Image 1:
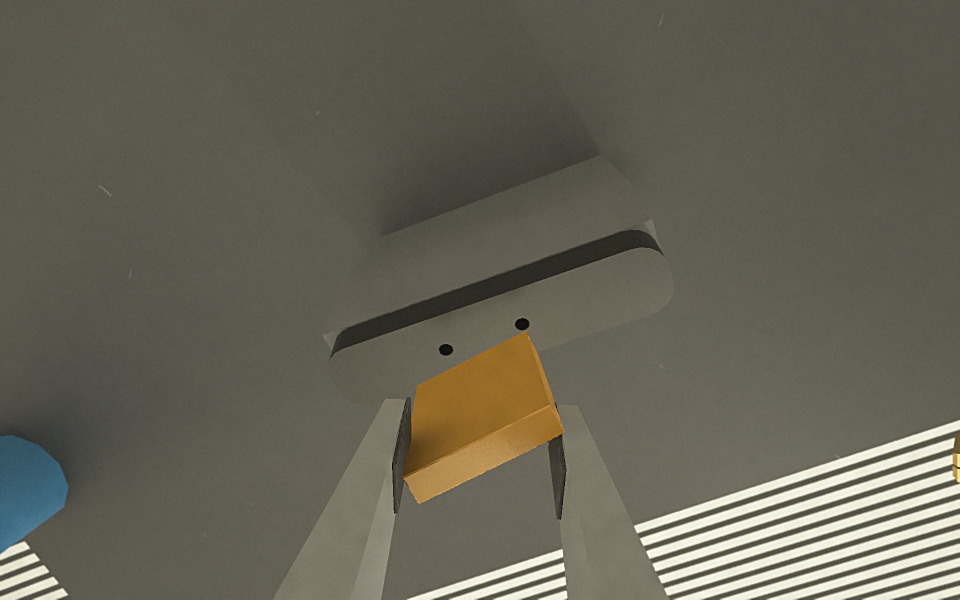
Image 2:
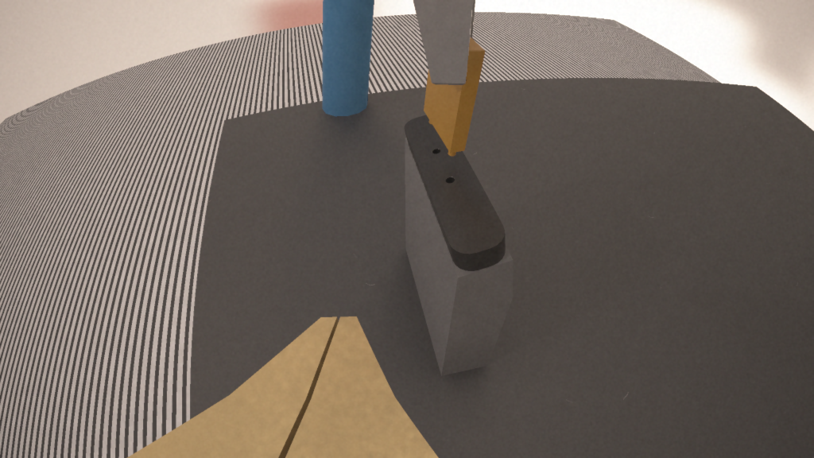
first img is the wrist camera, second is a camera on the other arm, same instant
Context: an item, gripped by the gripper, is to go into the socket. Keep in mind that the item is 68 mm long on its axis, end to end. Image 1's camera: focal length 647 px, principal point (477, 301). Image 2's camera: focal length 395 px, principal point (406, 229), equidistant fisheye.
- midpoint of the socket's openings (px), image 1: (483, 337)
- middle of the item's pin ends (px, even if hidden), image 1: (476, 362)
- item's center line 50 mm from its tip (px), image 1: (481, 424)
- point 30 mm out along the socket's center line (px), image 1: (486, 387)
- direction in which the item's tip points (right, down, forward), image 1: [-0.03, -0.26, 0.97]
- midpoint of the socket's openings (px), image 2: (442, 164)
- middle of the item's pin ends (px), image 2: (441, 138)
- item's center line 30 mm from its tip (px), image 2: (448, 95)
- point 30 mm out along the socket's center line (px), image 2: (434, 124)
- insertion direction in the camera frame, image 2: [0.21, 0.66, 0.72]
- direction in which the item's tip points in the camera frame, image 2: [-0.07, 0.63, 0.77]
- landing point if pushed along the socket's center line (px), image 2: (446, 161)
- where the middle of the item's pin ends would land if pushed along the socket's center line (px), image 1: (475, 333)
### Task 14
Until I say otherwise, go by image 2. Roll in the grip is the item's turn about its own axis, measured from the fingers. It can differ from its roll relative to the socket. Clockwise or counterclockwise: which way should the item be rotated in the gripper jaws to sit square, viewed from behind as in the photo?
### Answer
Clockwise
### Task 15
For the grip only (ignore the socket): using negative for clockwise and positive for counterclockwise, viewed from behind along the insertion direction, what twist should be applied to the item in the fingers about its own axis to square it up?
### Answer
-29°
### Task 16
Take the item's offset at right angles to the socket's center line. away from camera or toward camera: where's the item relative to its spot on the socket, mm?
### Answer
away from camera, 2.6 mm
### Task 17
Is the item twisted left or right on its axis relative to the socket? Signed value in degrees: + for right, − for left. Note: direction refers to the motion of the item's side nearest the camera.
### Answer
6
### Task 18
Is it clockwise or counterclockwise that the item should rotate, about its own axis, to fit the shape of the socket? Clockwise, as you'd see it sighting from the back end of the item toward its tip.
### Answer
clockwise
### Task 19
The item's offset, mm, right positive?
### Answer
2.3 mm
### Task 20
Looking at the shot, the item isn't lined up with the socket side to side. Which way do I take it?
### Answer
Left
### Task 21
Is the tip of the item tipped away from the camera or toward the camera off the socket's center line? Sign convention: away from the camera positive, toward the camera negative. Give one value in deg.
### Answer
4
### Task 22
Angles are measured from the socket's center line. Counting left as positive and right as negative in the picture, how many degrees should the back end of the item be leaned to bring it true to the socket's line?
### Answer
16°
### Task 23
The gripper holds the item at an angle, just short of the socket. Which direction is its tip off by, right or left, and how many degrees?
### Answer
Left, 16 degrees
